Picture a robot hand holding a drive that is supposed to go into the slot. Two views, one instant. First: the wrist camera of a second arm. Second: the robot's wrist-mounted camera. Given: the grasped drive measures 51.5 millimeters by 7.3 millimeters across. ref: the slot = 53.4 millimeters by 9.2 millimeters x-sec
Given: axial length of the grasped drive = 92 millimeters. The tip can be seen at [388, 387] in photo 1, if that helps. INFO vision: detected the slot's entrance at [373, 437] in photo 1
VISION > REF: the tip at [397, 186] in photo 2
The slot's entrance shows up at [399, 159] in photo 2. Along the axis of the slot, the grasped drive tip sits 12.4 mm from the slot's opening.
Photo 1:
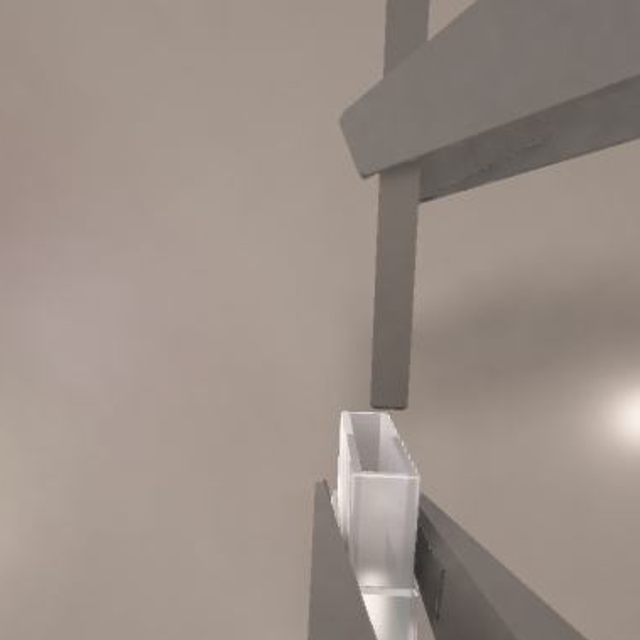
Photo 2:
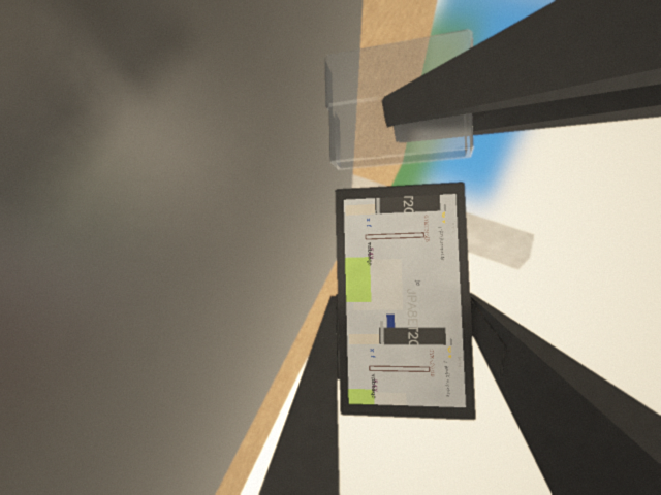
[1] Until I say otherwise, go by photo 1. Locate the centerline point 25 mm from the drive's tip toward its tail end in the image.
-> [393, 281]
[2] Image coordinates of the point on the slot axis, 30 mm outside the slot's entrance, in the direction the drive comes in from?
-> [379, 313]
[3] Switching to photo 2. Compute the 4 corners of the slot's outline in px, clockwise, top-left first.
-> [335, 162], [467, 149], [465, 156], [340, 168]
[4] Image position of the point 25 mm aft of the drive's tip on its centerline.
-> [399, 247]
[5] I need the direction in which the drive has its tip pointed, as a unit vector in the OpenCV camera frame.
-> [-0.02, -1.00, 0.07]
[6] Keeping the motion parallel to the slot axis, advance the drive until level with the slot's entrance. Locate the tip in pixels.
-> [396, 157]
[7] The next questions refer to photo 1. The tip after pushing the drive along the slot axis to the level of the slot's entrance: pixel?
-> [385, 437]
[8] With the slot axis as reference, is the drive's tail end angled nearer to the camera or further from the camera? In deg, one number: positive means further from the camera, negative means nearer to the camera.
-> 0
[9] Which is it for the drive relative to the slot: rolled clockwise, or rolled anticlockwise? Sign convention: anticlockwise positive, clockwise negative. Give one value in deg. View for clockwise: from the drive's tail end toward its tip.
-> -7
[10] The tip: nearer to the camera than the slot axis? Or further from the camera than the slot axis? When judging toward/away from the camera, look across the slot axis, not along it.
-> further
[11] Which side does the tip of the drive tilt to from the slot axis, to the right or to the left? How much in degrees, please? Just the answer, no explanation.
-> 1° right
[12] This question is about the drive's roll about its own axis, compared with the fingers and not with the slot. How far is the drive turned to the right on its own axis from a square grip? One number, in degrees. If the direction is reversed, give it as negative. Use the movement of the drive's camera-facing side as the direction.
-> 8
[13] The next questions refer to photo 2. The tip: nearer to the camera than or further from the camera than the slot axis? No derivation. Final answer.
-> nearer
